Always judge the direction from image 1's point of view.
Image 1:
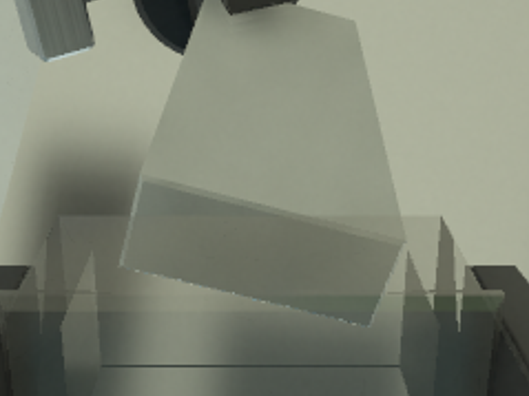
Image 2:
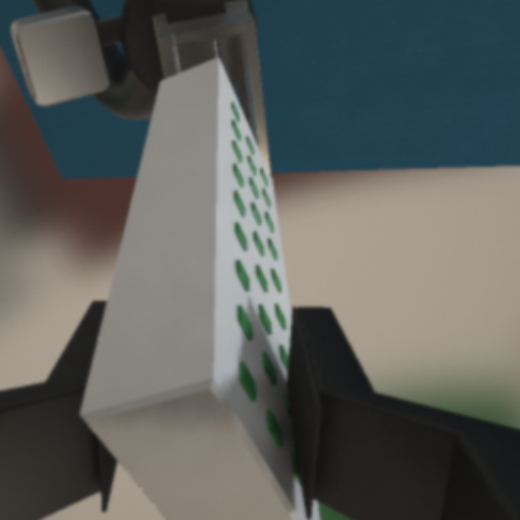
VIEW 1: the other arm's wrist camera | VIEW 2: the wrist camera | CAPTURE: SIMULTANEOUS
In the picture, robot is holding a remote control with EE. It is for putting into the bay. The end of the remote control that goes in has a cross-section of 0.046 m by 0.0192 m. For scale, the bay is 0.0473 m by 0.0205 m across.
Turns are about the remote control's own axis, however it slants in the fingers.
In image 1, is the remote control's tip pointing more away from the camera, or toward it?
Toward

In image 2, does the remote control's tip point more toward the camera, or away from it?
Away

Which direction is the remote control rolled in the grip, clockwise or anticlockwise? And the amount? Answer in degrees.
24 degrees clockwise
